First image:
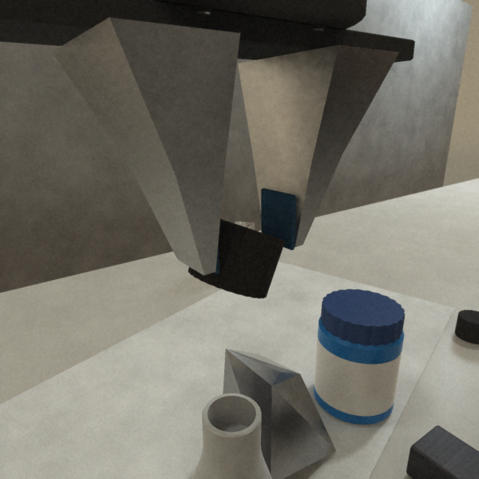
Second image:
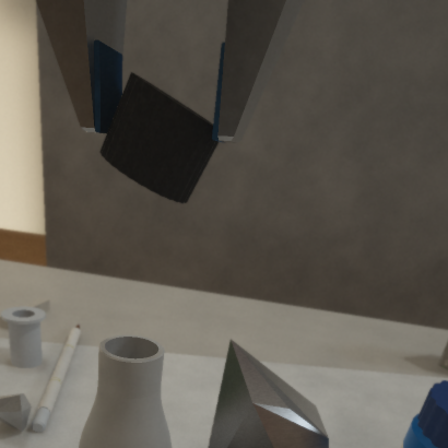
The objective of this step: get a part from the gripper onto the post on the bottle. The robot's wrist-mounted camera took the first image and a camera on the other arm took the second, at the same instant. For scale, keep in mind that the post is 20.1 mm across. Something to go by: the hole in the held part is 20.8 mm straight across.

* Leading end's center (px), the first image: x=227, y=283
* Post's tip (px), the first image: x=231, y=412
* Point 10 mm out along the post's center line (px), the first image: x=231, y=388
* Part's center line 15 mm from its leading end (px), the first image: x=242, y=236
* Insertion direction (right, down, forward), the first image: [0.00, 0.95, 0.30]
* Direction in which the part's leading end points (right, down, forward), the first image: [-0.32, 0.95, 0.04]
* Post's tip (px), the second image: x=131, y=347
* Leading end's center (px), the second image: x=145, y=176
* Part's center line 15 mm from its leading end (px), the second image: x=173, y=115
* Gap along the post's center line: 47 mm
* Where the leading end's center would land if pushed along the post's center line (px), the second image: x=134, y=344
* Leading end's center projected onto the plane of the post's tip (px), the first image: x=228, y=408
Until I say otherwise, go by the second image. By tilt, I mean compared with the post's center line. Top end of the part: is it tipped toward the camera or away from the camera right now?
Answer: toward
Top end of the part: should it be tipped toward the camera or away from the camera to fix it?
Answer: away
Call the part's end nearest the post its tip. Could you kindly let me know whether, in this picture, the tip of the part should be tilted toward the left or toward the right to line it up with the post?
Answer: The tip should be tilted toward the right.
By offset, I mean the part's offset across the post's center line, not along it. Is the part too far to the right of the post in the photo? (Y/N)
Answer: Y
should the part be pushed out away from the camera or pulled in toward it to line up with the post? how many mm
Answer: pulled in toward the camera, 2 mm
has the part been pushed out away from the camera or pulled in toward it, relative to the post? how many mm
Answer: pushed out away from the camera, 2 mm
